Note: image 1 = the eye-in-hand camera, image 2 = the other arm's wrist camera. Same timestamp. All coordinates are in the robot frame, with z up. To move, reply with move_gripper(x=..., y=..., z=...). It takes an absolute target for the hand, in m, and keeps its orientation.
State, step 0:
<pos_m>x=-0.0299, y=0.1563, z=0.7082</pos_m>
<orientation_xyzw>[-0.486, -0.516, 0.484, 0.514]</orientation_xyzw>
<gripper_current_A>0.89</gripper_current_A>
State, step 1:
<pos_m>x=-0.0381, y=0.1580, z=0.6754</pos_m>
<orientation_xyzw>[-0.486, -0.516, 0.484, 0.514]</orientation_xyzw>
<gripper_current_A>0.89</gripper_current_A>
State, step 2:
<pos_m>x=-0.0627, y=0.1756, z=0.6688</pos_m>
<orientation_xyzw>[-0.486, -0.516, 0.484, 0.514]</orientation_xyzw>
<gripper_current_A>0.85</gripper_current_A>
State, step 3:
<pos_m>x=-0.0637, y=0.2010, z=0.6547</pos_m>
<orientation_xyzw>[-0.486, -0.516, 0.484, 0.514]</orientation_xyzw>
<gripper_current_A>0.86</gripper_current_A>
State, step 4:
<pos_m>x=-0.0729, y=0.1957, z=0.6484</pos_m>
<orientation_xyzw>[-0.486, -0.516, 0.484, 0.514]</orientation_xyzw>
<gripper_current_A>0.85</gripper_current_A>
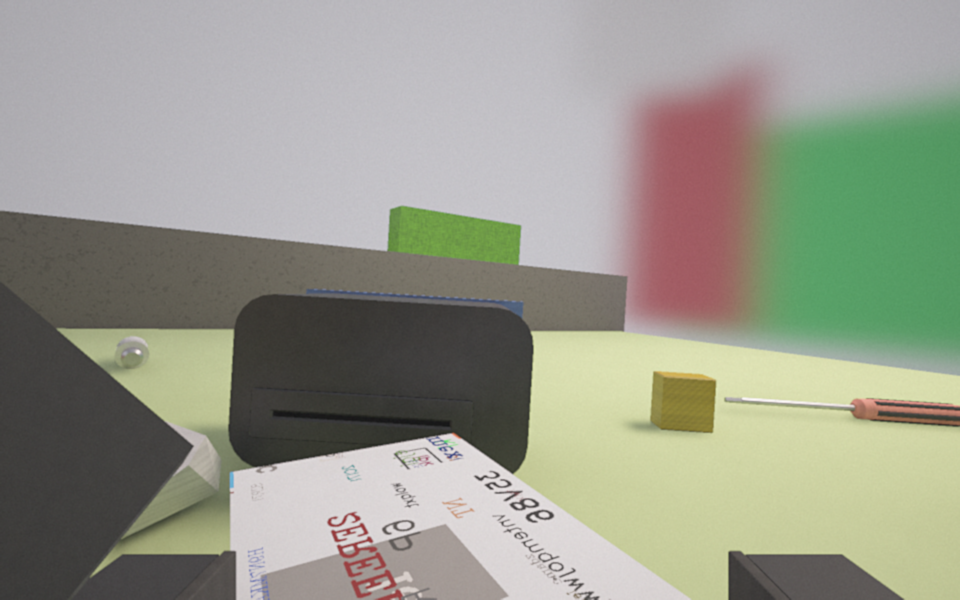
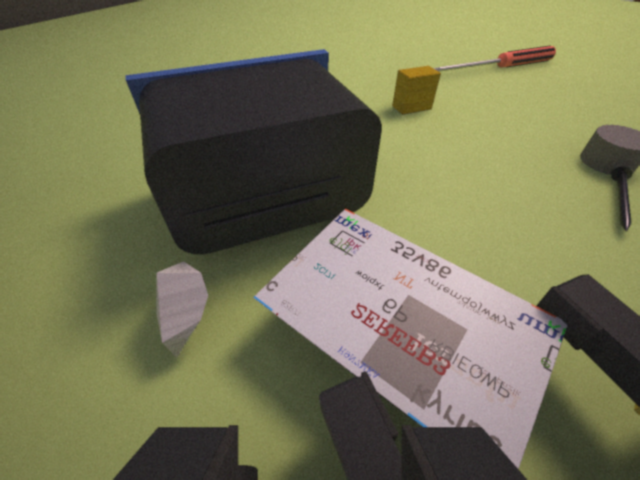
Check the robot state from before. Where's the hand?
x=-0.0729, y=0.1957, z=0.6484
